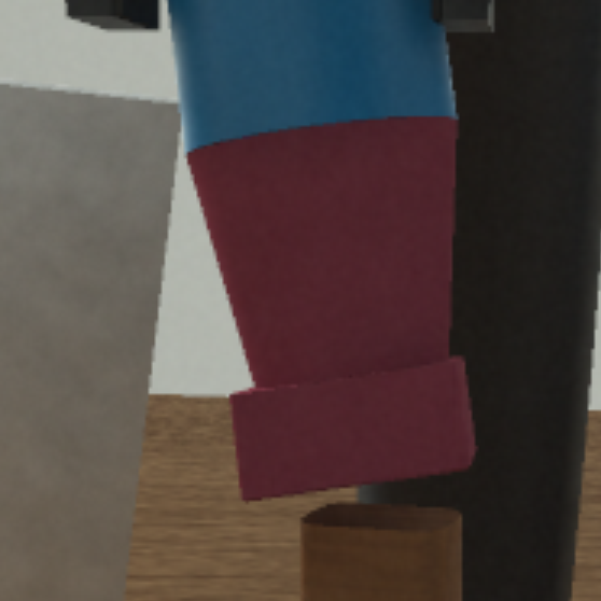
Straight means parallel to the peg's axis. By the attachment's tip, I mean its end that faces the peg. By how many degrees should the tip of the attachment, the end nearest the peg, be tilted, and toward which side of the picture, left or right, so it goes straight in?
8° to the left
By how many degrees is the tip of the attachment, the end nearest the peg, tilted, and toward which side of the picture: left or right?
8° to the right
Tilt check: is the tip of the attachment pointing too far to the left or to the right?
right
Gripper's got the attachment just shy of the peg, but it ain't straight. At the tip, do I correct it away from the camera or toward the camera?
Away
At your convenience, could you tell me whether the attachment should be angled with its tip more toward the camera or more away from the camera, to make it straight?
Away
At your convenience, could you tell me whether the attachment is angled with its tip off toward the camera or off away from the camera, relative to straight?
Toward
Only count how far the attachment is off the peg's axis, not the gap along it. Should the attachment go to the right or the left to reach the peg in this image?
The right
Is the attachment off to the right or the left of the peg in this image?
The left
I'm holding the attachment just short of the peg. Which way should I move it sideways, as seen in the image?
Right.
